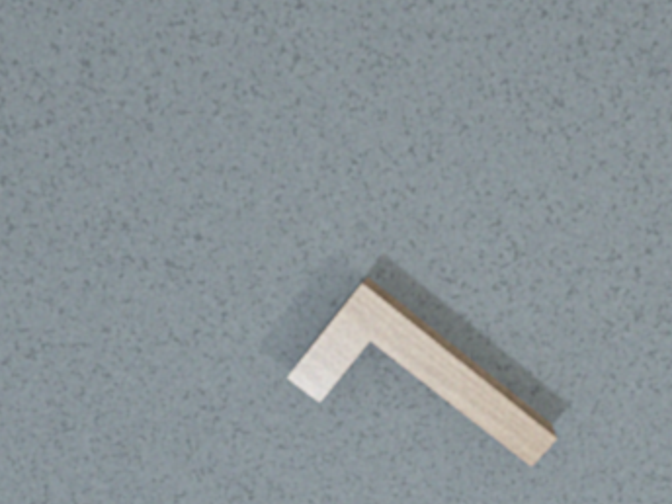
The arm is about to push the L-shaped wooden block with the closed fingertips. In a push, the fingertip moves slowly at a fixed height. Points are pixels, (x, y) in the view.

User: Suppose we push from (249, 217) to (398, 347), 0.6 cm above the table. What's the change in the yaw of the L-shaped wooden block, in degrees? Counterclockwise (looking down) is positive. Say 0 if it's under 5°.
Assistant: 0
